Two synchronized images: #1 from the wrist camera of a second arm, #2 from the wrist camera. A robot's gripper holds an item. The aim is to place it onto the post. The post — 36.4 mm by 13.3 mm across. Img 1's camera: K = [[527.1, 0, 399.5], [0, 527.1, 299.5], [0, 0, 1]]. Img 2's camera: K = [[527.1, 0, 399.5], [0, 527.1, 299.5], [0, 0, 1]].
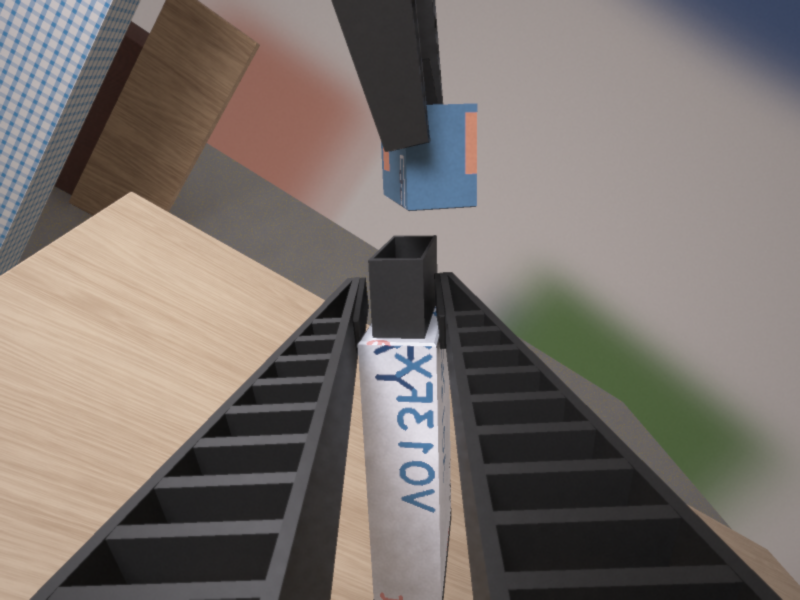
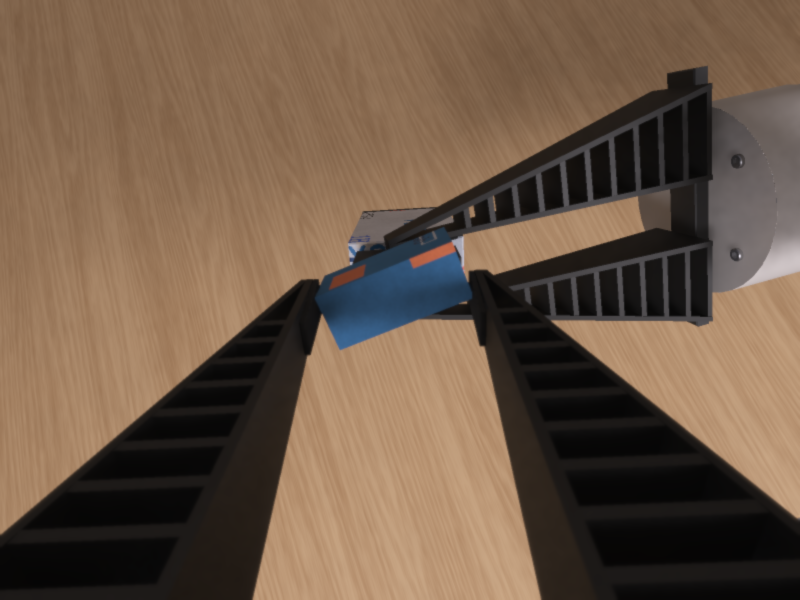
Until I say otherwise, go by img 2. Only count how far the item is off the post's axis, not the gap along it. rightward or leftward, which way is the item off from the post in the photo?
leftward
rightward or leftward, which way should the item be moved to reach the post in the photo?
rightward
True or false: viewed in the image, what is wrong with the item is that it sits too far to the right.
False
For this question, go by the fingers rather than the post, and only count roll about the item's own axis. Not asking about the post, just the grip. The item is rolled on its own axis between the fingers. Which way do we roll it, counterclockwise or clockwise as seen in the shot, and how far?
Clockwise, 19°
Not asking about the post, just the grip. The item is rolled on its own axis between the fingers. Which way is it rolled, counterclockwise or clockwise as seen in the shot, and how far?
Counterclockwise, 19°
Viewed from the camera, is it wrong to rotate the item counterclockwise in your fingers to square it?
Yes
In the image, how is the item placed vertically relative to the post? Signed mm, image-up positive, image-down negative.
+4.5 mm
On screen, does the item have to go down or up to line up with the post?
Down
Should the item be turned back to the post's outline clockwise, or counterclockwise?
clockwise
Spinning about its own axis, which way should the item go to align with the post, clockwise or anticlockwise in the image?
It should go clockwise.
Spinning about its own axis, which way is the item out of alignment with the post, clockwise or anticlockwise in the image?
It's out anticlockwise.
